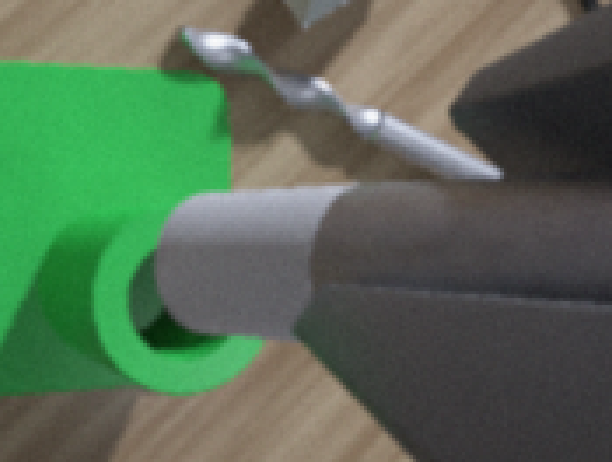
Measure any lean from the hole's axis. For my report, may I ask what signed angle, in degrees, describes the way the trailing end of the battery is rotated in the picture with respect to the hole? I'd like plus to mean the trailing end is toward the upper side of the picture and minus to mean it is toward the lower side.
+4°
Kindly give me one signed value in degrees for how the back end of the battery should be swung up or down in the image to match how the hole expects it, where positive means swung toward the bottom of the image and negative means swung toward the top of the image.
+4°
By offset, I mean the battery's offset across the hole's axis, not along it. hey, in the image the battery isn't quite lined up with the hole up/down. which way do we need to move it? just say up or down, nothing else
down
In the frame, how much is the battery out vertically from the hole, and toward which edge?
5.6 mm, toward the top edge
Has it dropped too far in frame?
No
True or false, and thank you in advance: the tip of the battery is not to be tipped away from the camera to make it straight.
False
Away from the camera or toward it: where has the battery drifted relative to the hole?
Toward it
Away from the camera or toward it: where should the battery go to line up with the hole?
Away from it
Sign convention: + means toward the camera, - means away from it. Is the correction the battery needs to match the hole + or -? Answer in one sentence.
The correction is -.
